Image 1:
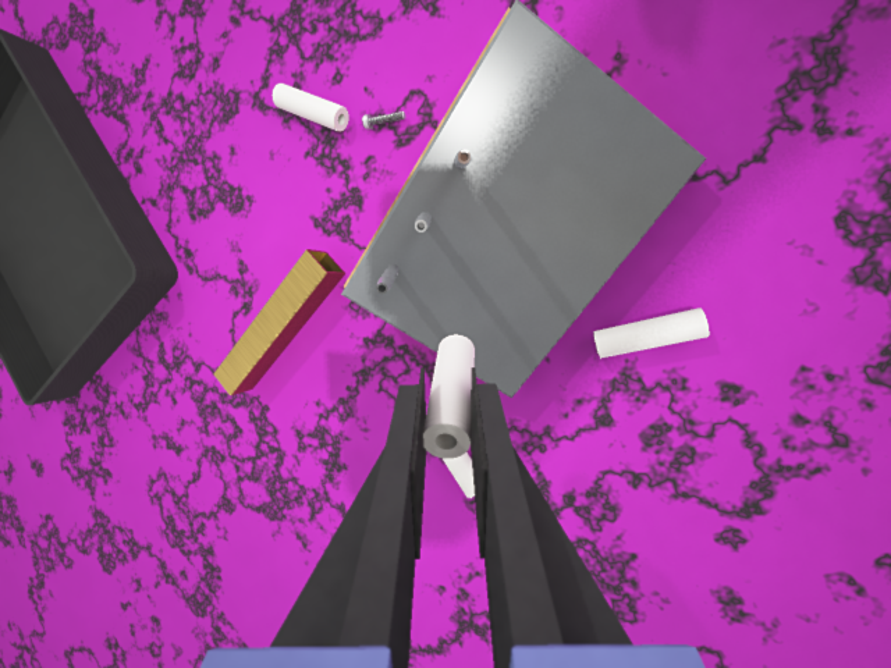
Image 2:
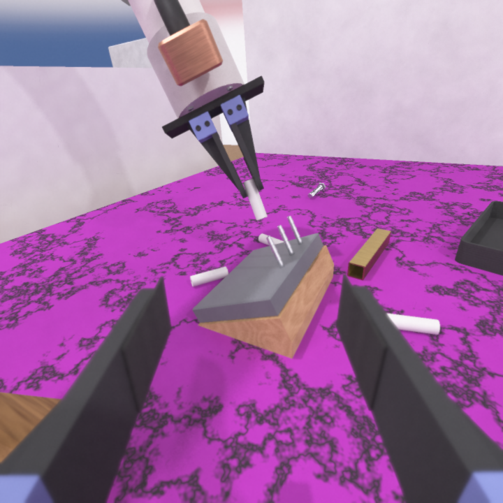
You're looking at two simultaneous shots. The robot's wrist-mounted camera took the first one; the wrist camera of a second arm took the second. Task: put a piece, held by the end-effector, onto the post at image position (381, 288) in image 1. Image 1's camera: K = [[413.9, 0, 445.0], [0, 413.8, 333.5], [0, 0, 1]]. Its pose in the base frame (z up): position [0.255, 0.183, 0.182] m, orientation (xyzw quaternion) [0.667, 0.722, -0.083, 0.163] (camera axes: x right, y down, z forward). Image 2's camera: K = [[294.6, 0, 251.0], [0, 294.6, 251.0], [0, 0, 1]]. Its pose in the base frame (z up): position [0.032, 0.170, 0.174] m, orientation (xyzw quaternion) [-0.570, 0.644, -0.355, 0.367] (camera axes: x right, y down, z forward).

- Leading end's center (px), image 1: (456, 349)
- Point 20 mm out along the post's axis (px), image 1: (369, 309)
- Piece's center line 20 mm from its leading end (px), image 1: (451, 395)
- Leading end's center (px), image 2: (262, 218)
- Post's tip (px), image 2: (288, 216)
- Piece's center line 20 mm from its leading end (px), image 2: (254, 197)
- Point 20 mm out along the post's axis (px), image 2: (279, 194)
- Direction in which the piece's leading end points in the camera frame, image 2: [0.35, 0.94, 0.07]
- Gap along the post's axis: 5.3 mm
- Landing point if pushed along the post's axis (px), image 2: (264, 224)
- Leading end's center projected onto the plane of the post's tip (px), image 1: (456, 342)
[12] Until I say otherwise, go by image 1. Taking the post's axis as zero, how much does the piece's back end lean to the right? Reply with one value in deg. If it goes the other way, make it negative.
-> -3
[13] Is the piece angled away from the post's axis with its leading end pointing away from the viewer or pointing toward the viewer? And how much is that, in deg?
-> 12 deg toward
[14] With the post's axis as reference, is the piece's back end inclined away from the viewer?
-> Yes
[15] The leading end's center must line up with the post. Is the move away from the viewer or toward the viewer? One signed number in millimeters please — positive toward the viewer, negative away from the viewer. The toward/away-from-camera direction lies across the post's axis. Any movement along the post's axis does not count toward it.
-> 11.8
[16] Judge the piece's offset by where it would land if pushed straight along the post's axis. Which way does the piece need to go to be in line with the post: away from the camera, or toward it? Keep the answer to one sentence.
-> It needs to go toward the camera.
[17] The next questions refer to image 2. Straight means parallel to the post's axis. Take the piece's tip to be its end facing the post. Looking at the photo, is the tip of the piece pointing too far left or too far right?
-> It's pointing too far left.
